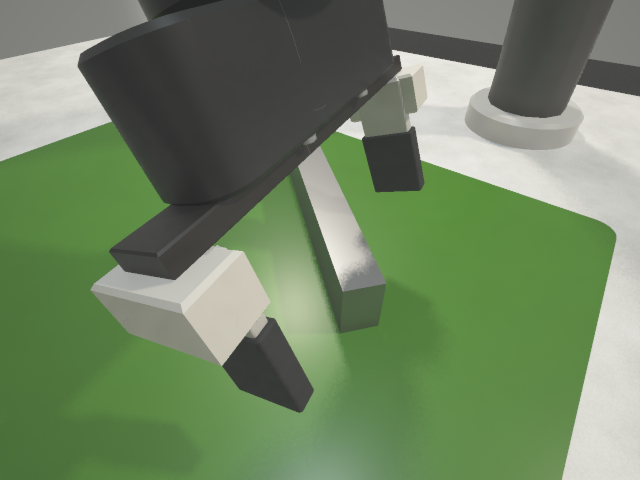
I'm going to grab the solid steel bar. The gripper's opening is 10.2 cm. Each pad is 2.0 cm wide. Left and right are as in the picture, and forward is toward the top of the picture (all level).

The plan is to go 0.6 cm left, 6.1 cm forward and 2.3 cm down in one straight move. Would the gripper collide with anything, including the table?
No.
